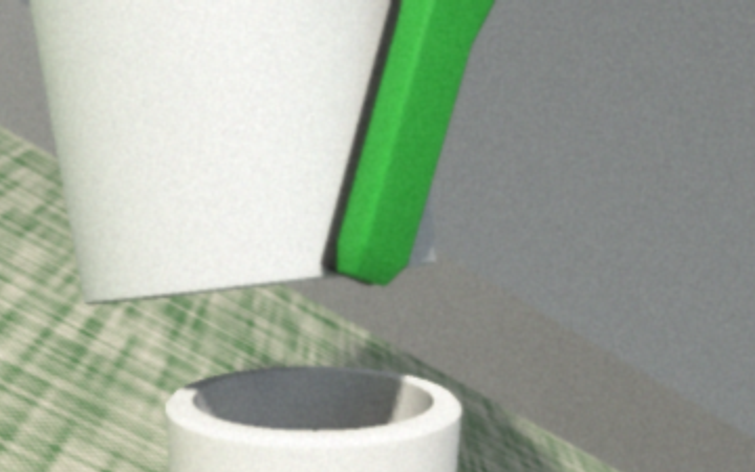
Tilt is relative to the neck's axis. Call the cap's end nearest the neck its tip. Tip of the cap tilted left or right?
Right
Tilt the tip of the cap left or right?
Left
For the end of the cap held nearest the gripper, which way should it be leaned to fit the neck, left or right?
right
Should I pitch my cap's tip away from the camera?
Yes.
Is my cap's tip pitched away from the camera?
No.
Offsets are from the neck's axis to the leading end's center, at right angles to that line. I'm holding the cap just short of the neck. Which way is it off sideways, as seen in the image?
Left.
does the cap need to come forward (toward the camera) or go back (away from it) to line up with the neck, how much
forward, 8.6 mm
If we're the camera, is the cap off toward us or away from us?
away from us
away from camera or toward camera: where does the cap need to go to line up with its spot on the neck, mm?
toward camera, 8.6 mm
